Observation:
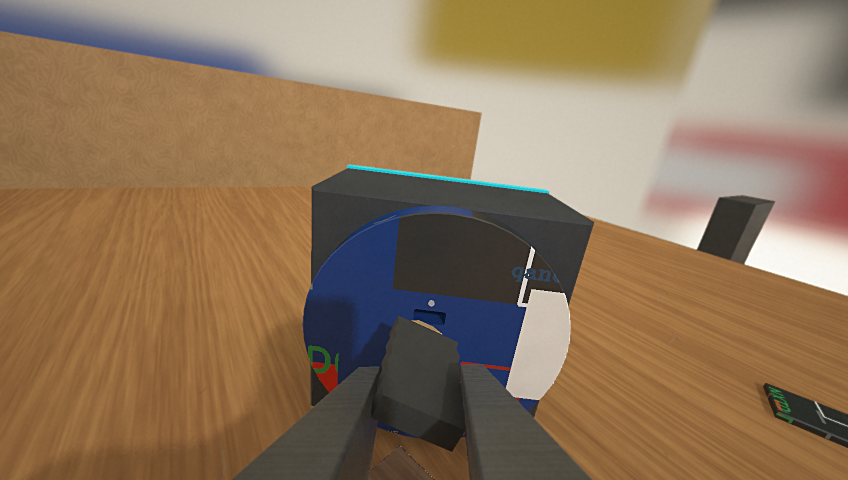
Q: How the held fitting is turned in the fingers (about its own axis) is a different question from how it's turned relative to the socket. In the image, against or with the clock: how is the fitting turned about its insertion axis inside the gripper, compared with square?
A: with the clock

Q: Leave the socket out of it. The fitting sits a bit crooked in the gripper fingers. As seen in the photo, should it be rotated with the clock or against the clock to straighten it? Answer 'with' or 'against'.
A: against

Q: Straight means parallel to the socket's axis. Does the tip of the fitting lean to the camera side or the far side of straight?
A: It leans to the far side, by 6°.

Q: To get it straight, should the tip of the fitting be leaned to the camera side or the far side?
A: Lean it 6° to the camera side.

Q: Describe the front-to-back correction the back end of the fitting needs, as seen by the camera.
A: Leaning away from the camera

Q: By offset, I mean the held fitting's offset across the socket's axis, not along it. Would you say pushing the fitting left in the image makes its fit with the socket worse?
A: Yes

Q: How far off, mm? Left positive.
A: 1.3 mm

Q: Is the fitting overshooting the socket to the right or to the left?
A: left

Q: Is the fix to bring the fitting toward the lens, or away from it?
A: Away from the lens, 5.2 mm.

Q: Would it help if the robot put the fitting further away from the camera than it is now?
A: Yes

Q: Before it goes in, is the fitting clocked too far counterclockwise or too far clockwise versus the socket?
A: clockwise

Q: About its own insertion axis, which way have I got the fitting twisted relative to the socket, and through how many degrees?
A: Clockwise, through 18 degrees.

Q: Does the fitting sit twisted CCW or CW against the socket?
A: It sits twisted 18° CW.
